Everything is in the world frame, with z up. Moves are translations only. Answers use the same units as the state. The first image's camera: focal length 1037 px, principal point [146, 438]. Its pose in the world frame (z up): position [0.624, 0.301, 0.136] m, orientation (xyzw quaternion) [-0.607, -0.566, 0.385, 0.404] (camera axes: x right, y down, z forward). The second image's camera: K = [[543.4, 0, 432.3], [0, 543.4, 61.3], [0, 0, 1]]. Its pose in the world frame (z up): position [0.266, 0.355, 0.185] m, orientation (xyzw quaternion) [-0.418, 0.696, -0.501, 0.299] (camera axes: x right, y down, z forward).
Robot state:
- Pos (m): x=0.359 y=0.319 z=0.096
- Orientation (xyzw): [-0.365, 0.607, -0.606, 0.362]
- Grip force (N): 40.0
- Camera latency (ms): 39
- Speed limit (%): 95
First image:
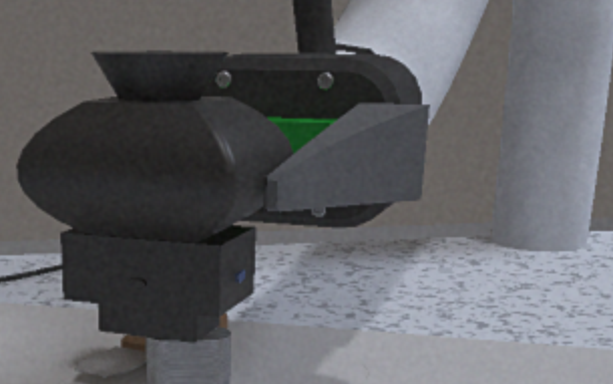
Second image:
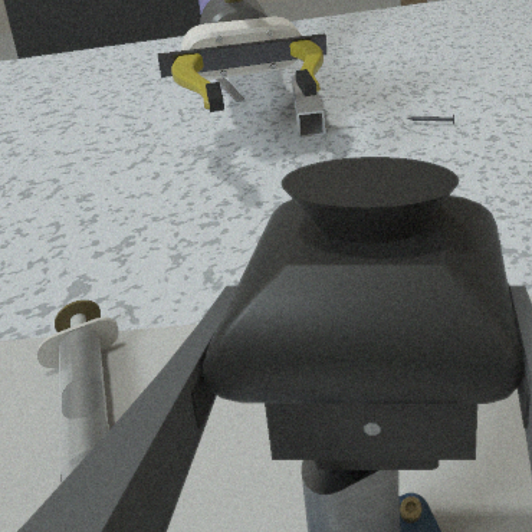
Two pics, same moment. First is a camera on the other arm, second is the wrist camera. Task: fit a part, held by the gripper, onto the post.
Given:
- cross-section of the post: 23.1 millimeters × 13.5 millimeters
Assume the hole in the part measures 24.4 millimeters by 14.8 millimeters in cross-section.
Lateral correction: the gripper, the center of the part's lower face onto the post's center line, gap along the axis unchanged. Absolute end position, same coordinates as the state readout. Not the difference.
x=0.358 y=0.327 z=0.096
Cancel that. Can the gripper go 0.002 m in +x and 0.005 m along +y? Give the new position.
x=0.361 y=0.324 z=0.096
